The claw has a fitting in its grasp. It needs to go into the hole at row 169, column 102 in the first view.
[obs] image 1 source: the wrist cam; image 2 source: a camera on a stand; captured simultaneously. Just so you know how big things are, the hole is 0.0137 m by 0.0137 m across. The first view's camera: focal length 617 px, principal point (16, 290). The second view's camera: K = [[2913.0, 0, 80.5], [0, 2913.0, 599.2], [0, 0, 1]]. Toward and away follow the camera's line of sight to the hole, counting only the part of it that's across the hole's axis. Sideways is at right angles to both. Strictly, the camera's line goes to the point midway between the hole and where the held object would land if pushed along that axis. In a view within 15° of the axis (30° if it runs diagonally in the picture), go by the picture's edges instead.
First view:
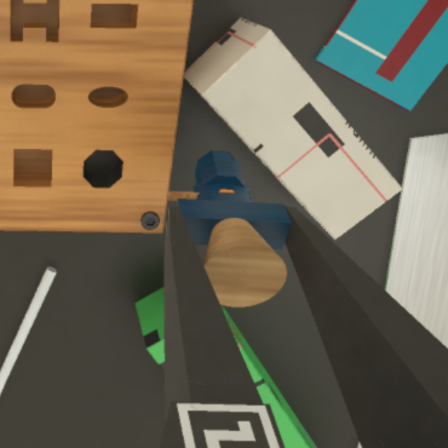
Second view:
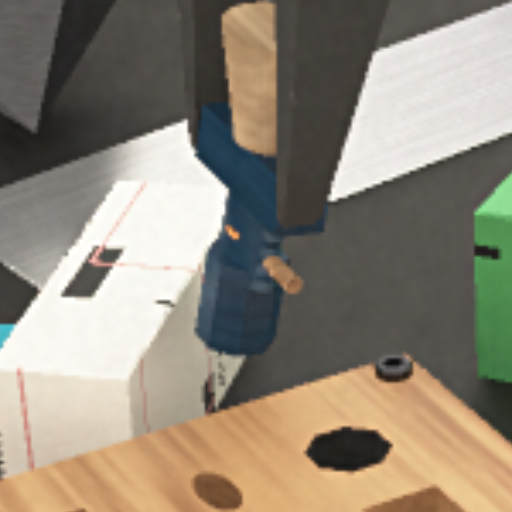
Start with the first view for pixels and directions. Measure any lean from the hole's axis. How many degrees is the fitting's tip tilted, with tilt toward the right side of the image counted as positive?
10°
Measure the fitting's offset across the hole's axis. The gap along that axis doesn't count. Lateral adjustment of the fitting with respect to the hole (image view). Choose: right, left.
Left
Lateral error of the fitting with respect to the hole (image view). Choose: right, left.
Right
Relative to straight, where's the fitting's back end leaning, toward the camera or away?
It's leaning away from the camera.
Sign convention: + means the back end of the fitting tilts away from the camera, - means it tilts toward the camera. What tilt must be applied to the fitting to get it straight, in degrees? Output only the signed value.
-7
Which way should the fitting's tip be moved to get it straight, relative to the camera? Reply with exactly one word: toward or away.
away
